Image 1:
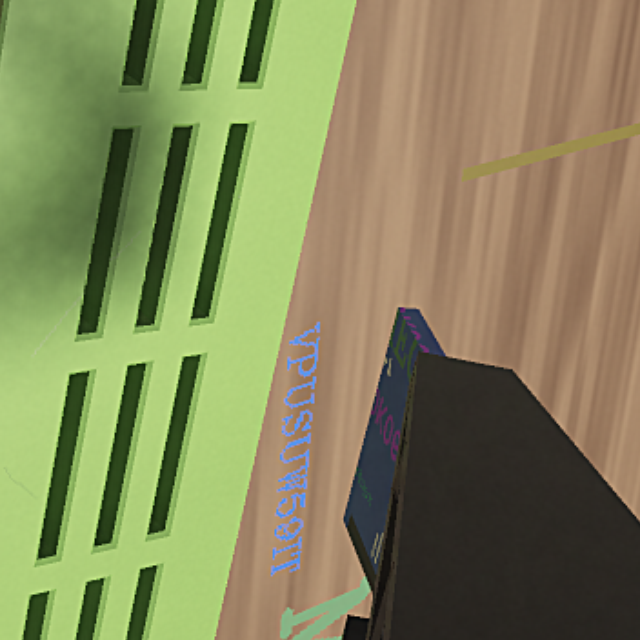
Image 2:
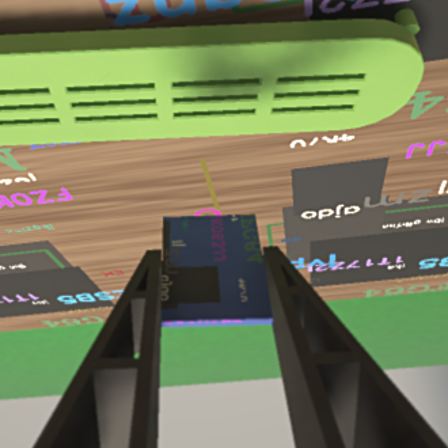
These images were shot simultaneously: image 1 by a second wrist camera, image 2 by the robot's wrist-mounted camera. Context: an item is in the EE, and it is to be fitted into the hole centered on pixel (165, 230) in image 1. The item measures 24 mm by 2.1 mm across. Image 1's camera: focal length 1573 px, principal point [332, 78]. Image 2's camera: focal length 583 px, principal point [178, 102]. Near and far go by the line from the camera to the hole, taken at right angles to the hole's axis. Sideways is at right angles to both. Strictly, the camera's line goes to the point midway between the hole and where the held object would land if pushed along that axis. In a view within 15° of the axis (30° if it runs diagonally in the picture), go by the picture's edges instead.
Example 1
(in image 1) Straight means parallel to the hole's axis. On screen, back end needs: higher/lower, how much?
Higher, 14°
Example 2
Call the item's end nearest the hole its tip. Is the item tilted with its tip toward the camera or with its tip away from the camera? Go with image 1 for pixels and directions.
It's tilted 17° with its tip away from the camera.
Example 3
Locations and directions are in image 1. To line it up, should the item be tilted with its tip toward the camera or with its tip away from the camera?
Tilt it 17° with its tip toward the camera.
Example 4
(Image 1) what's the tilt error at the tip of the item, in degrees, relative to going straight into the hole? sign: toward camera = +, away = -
-17°
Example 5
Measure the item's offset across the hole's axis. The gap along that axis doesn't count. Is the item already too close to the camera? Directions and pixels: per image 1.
No
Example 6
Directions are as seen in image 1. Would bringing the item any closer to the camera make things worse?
No
